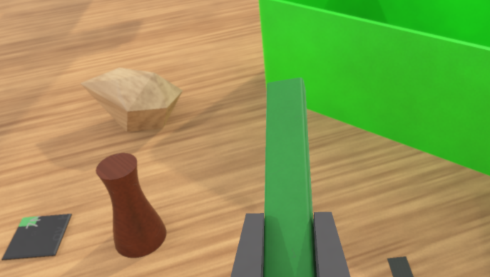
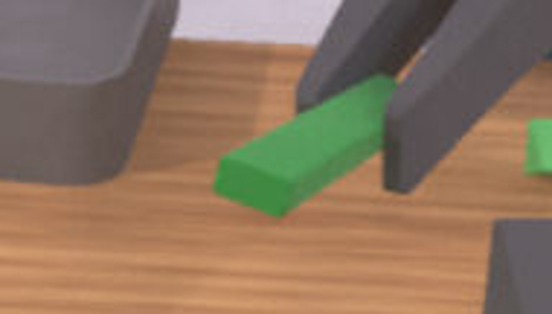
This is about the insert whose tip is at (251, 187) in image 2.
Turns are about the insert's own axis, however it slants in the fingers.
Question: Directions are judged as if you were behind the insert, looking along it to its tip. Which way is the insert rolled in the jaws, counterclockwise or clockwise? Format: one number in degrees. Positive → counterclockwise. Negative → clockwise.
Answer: 11
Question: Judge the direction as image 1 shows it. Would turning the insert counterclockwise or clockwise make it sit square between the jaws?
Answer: clockwise
